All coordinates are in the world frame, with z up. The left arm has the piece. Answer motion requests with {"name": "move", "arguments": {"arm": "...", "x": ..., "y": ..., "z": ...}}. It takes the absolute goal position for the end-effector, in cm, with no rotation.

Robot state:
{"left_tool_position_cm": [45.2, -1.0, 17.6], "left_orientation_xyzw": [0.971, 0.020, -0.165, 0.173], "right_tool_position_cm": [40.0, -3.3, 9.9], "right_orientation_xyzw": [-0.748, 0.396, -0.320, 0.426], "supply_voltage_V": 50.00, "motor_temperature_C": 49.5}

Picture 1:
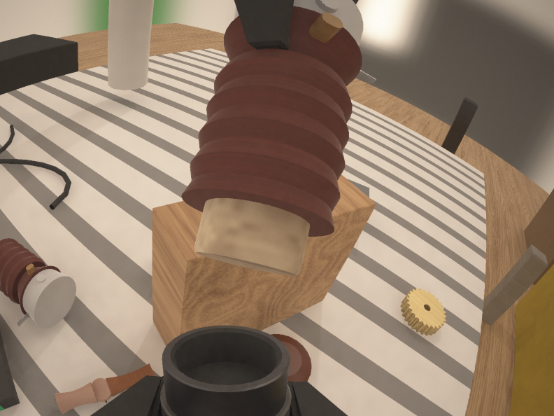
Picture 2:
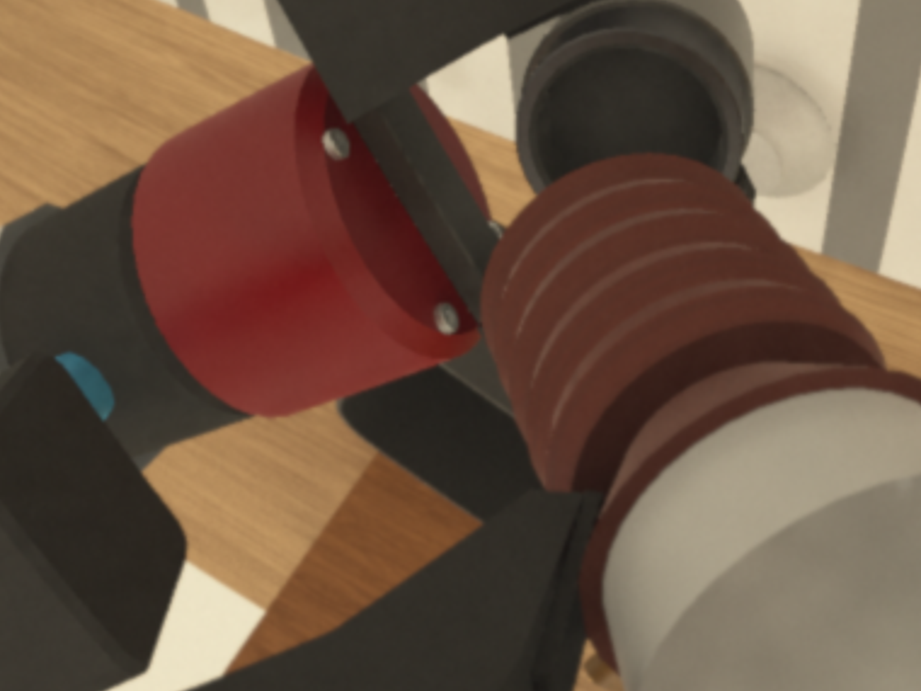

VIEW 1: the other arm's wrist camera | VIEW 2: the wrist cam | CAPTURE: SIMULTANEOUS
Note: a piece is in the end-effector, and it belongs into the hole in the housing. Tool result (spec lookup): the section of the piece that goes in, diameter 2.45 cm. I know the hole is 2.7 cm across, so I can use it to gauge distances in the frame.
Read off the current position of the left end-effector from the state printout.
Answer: [45.2, -1.0, 17.6]
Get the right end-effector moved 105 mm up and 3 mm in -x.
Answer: {"name": "move", "arguments": {"arm": "right", "x": 39.7, "y": -3.3, "z": 20.4}}
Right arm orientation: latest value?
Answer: [-0.748, 0.396, -0.320, 0.426]
